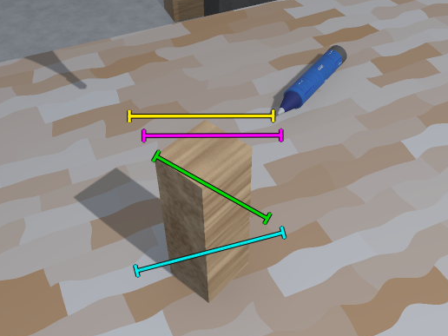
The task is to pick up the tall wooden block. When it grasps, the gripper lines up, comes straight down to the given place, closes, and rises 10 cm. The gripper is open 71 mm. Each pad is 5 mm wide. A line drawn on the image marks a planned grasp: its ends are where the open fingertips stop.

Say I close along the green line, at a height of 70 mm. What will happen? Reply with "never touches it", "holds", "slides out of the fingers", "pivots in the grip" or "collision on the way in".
holds
